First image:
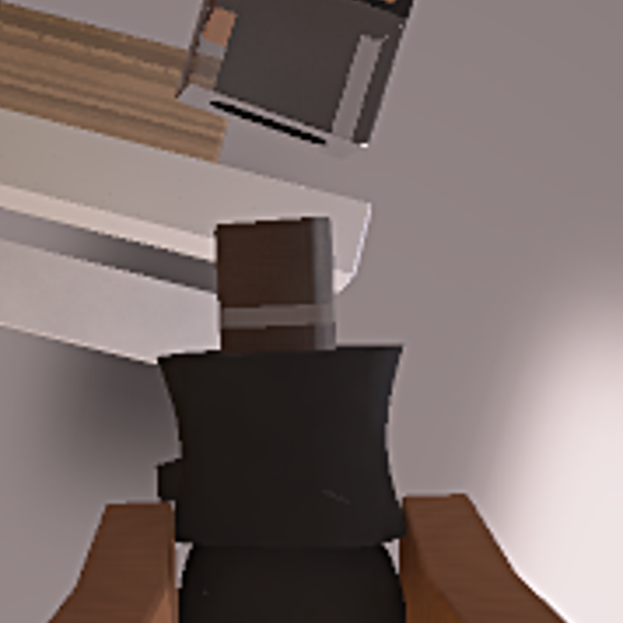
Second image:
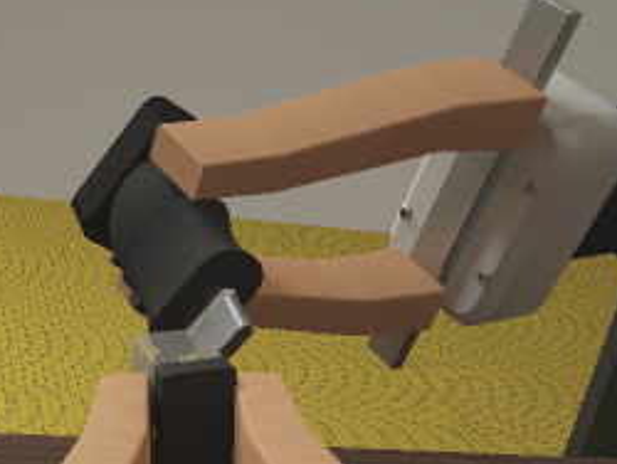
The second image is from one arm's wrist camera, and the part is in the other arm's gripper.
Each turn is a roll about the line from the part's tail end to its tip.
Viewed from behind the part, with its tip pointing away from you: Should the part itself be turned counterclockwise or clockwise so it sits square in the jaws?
Clockwise
